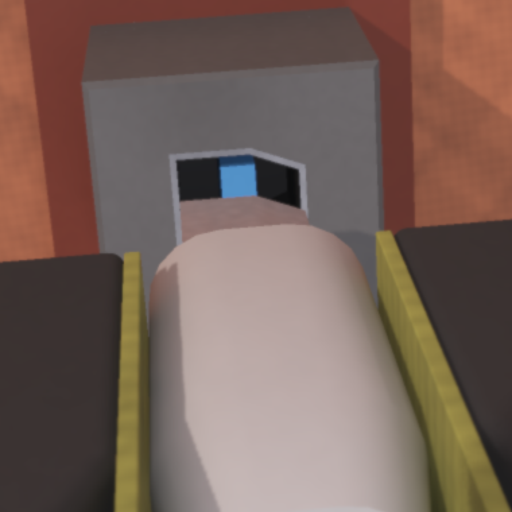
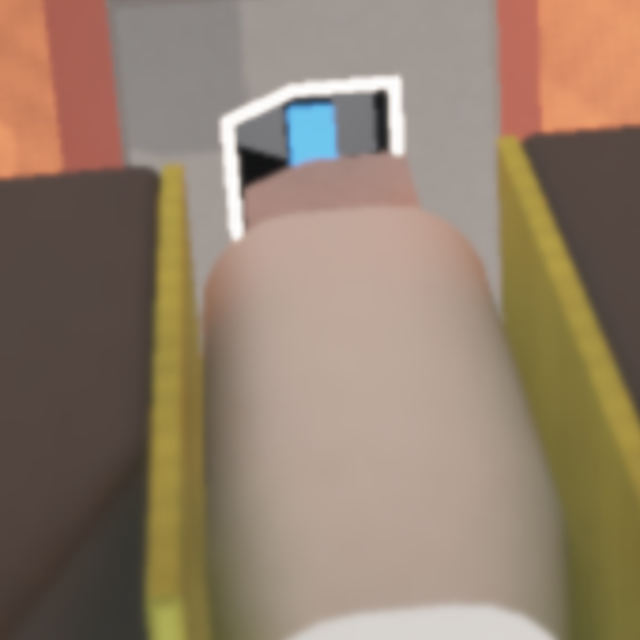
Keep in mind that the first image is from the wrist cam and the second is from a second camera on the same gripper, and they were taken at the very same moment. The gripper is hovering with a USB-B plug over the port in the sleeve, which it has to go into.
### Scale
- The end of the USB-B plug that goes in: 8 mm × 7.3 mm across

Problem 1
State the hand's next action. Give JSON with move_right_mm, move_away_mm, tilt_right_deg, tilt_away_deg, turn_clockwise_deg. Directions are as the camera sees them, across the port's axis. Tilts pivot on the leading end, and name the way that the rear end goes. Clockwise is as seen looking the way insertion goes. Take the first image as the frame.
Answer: {"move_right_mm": 0.1, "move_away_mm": 0.2, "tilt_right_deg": 0, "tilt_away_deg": 0, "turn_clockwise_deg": 0}
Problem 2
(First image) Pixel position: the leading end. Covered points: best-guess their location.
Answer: (246, 257)
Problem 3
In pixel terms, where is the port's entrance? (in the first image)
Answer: (241, 217)
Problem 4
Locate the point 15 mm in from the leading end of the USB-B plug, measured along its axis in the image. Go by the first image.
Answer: (265, 374)
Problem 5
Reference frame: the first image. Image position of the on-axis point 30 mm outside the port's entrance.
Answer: (281, 459)
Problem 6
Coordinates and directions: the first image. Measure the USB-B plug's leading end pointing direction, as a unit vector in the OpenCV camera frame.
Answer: [-0.09, -0.35, 0.93]
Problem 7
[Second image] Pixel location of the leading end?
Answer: (328, 237)
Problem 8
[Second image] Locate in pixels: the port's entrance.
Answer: (315, 173)
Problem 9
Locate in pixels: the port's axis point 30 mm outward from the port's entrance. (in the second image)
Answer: (371, 514)
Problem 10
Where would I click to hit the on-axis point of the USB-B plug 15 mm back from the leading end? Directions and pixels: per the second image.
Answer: (355, 402)
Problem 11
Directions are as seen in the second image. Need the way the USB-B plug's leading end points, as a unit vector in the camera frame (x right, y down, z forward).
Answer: [-0.09, -0.35, 0.93]
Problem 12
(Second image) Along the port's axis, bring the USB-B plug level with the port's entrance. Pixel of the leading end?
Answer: (318, 176)
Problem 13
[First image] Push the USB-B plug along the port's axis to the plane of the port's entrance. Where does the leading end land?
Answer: (239, 214)
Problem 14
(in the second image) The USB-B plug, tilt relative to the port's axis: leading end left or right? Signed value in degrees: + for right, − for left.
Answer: 0
